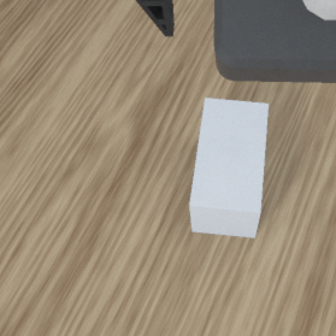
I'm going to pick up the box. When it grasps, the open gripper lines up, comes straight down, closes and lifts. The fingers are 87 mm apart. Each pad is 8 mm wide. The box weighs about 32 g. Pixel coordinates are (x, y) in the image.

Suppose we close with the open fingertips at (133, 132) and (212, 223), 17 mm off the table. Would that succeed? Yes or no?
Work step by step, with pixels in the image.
Way in: a finger hits the box at (220, 207).
Answer: No
